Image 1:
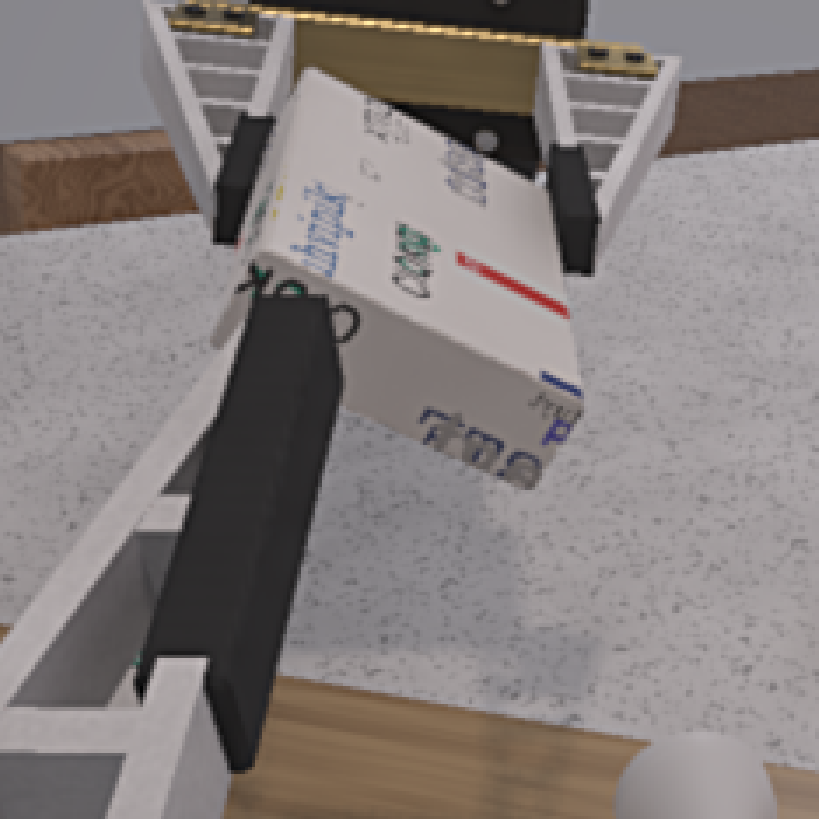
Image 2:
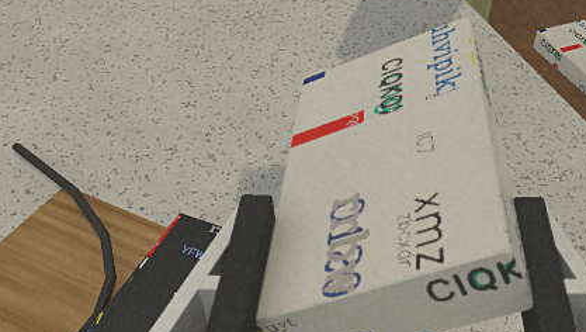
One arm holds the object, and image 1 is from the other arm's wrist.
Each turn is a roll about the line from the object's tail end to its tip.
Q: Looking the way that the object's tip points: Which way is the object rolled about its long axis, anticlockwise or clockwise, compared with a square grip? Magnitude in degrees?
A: 23° anticlockwise

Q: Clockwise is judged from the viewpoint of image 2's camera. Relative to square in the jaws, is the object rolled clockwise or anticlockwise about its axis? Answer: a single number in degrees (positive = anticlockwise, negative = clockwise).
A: 23

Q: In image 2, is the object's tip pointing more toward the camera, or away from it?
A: Away
